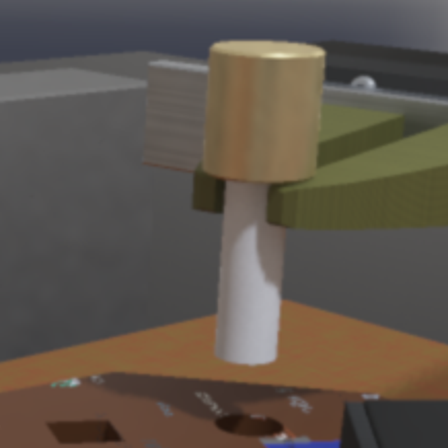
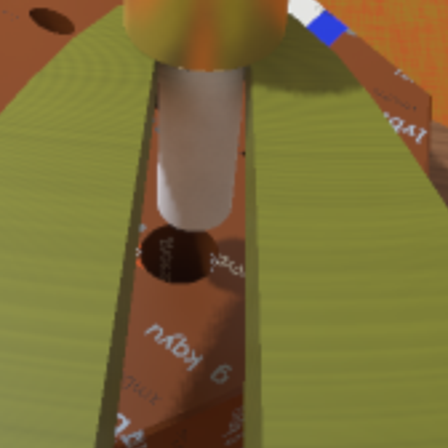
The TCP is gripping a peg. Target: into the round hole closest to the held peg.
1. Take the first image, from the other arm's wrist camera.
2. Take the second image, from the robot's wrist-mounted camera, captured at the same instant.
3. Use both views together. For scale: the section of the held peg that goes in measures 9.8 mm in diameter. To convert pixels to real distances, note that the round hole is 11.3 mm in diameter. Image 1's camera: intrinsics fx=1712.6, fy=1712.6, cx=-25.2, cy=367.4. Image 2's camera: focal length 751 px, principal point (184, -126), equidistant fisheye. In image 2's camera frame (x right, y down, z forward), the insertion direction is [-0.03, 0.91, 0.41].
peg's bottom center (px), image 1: (245, 355)
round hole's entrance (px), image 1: (249, 425)
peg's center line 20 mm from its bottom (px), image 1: (253, 234)
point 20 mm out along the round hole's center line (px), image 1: (257, 306)
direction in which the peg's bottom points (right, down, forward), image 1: [-0.02, 0.95, 0.30]
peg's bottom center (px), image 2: (194, 203)
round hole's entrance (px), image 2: (179, 252)
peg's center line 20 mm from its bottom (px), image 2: (201, 91)
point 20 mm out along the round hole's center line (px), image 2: (183, 158)
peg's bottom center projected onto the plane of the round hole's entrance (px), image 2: (191, 253)
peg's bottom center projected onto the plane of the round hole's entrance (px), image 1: (240, 422)
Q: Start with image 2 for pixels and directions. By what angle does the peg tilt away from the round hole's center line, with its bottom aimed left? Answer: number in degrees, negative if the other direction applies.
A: 0
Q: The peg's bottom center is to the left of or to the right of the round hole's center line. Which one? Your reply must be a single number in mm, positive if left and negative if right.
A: -2
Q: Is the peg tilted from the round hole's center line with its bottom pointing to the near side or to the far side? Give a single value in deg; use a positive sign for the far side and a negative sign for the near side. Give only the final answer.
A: 0
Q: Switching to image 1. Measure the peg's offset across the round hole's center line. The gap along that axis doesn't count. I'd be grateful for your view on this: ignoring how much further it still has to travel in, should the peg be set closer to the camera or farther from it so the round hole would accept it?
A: closer
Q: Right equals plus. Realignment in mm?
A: 1 mm
